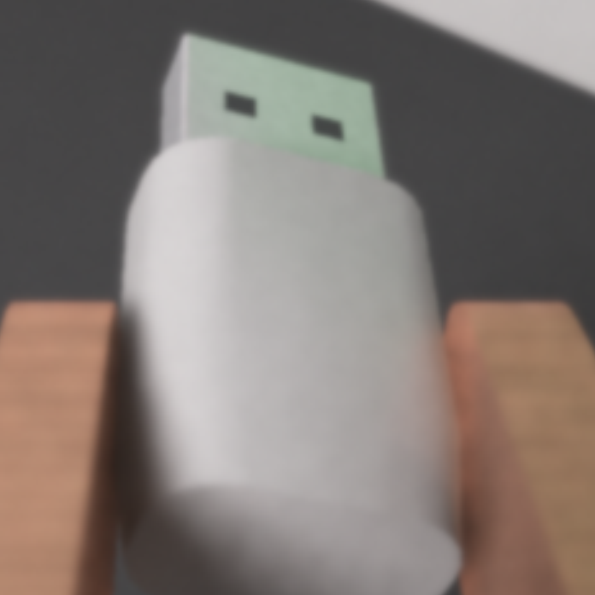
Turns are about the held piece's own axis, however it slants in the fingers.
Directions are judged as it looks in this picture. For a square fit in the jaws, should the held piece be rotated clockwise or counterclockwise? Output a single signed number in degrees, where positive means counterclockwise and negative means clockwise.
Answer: 18
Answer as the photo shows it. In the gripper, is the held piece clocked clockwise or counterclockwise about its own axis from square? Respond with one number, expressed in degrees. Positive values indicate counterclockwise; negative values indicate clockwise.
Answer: -18
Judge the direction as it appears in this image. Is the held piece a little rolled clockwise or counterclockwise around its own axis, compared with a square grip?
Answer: Clockwise
